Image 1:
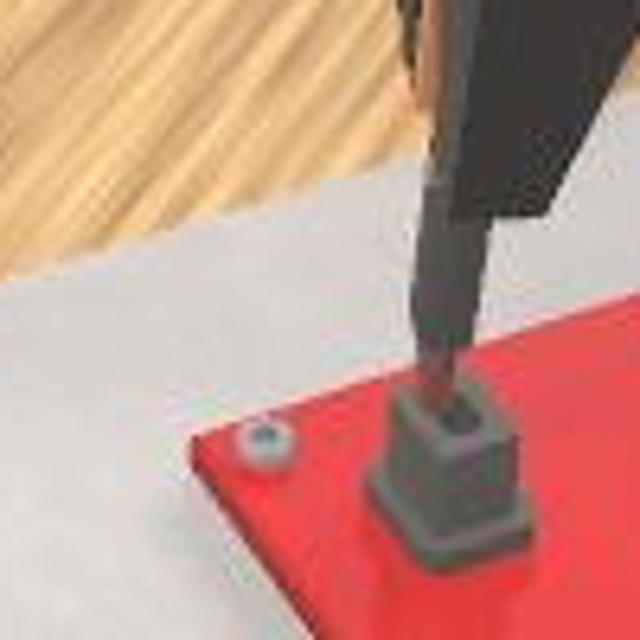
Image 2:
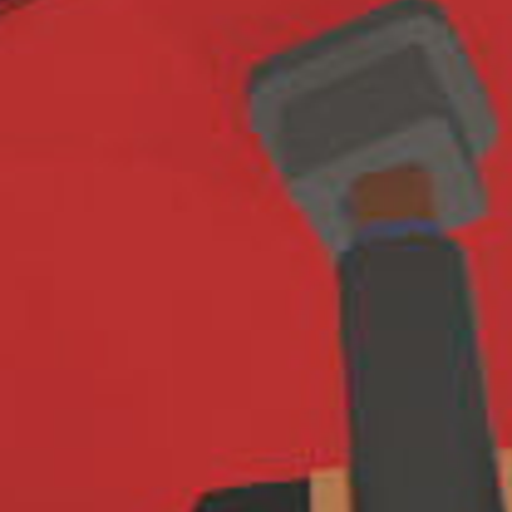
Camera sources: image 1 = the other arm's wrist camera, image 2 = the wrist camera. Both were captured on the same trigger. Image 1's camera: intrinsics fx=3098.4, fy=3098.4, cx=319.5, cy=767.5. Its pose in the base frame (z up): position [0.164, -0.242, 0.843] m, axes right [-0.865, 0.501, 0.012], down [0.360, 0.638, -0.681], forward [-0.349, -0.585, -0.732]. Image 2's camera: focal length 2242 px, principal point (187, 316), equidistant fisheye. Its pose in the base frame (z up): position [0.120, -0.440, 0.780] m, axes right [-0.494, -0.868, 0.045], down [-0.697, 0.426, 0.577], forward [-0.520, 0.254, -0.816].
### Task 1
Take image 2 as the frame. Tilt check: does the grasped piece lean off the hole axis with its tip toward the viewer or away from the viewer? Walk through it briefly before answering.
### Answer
Tip at (391, 188)
20 mm back along its center line: (415, 404)
If it were straight, that would be at (435, 385)
The difference has a component of 14.9 px away from the viewer
At about 14.55 px/mm, that's 14.9 / 14.55 = 1.0 mm
Its rear end leans asin(1.0 / 20) = 3° that way, so its tip points toward the viewer
Answer: toward

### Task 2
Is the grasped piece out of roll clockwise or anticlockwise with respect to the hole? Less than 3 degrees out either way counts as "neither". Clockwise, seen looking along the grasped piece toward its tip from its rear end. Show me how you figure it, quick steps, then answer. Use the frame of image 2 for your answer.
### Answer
Across its tip, its midline runs from (347, 193) to (435, 183)
Matched to the hole, that would run from (351, 203) to (432, 172)
So it's rolled about 18° clockwise
Answer: clockwise

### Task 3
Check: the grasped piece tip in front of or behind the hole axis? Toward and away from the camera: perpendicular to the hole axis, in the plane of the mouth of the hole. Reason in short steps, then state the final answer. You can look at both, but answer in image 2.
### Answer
Image 2: tip at (391, 188), hole at (389, 197)
Image 1: tip at (431, 393), hole at (454, 412)
Let g be the gap along the axis, d the offset away from image 2's camera, and s the offset to the right in image 2
s ≈ 0.3 mm
In image 2 it looks -0.5 mm out along the axis: 0.55 g + 0.84 d = -0.5
In image 1 it looks 1.6 mm out along the axis: 0.76 g + 0.2 d + 0.62 s = 1.6
Solving: g = 2.4 mm, d = -2.2 mm
Answer: in front

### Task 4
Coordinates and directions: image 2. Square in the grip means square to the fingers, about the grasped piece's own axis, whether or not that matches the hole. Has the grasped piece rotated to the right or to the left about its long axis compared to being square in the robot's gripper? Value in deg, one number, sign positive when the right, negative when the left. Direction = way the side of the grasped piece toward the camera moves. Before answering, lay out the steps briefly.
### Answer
Across its tip, its midline runs from (347, 193) to (435, 183)
Square in the fingers, that would run from (347, 193) to (435, 183)
So it's rolled about 0°
Answer: 0

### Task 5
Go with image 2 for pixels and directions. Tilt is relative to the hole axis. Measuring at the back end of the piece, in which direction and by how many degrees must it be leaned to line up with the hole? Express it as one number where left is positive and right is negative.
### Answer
-4°
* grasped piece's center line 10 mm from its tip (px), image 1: (443, 308)
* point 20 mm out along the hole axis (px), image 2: (431, 390)
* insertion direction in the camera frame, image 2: [-0.04, -0.58, 0.82]
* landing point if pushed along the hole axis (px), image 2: (387, 167)
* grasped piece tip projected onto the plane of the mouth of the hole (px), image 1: (430, 414)

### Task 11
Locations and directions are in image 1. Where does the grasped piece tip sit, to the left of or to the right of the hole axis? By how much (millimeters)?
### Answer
2.1 mm left

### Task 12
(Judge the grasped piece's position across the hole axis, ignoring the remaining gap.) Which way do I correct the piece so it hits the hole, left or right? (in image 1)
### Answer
right
